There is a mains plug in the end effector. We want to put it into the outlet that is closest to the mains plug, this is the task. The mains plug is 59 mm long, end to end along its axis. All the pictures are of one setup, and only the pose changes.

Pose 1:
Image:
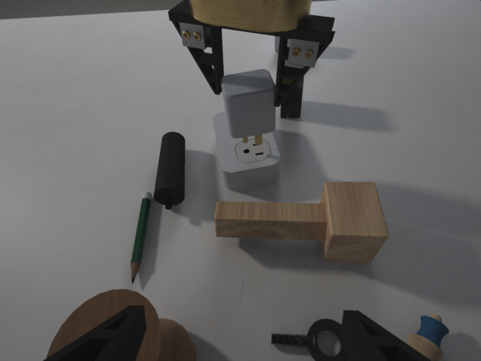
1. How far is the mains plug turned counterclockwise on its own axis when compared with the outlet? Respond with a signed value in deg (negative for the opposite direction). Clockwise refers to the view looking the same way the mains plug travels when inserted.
0.0

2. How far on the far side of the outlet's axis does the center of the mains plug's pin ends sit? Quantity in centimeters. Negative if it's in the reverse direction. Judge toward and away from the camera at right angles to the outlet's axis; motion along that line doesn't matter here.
0.04
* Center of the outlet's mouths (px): (252, 150)

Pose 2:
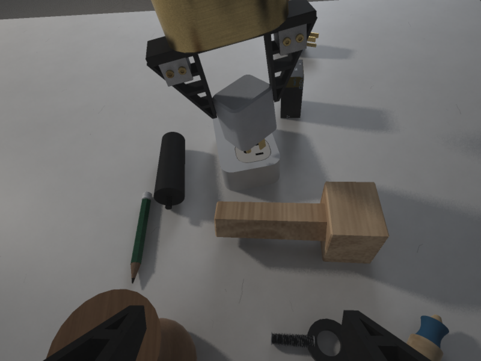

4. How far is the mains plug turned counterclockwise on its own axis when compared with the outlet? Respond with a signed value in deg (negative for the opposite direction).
30.3

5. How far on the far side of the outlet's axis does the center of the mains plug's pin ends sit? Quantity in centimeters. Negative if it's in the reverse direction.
-0.85
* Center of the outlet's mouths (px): (252, 150)
